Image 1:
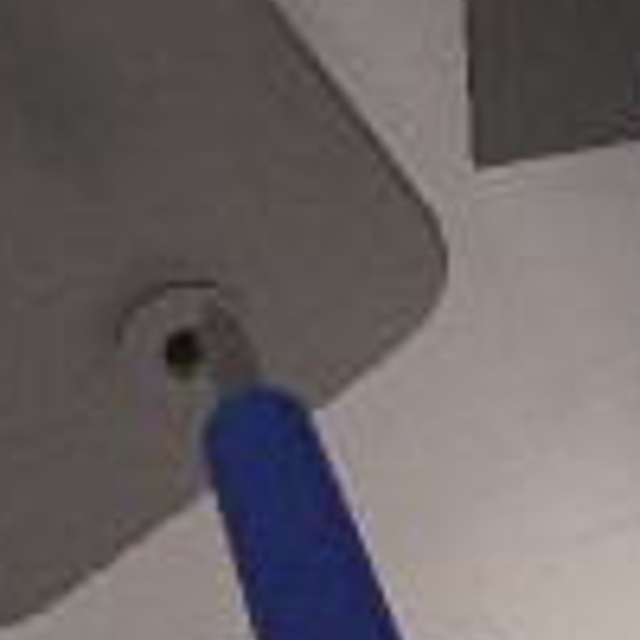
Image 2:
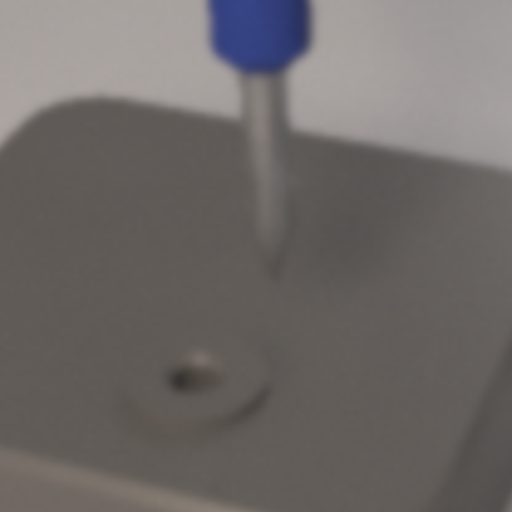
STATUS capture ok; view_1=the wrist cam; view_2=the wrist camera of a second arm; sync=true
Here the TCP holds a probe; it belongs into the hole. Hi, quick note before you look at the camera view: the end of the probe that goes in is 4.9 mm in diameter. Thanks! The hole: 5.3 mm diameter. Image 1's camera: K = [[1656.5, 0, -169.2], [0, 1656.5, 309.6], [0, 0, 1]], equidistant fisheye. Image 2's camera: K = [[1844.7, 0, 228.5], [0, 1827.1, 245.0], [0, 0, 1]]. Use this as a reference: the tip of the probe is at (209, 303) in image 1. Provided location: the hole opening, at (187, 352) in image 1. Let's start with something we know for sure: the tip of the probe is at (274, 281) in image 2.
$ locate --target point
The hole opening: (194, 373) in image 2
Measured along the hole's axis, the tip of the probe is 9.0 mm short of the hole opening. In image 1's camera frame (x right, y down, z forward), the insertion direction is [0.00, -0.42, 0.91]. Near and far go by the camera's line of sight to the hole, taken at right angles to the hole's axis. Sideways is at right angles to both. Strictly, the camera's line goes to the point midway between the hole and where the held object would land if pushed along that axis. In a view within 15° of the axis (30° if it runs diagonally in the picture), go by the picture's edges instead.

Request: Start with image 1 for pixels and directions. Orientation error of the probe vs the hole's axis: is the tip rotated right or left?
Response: right

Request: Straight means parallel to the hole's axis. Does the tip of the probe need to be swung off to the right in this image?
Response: No.

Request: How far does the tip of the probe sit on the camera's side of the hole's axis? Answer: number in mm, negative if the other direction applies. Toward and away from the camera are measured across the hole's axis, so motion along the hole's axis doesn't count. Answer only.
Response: 9

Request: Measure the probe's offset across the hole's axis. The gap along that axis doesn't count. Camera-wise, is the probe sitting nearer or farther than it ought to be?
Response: nearer
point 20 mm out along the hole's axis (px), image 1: (224, 438)
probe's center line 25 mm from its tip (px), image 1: (249, 415)
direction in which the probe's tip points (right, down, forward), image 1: [0.05, -0.42, 0.91]
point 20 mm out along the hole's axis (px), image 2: (186, 226)
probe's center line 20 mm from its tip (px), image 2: (265, 123)
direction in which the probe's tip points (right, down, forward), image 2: [0.06, 0.85, 0.53]
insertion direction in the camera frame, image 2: [0.03, 0.82, 0.57]
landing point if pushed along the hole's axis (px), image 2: (275, 345)
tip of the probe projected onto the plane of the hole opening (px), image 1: (192, 269)

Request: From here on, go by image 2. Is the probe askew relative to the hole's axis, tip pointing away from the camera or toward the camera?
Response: toward

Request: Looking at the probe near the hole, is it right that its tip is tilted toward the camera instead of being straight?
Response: Yes
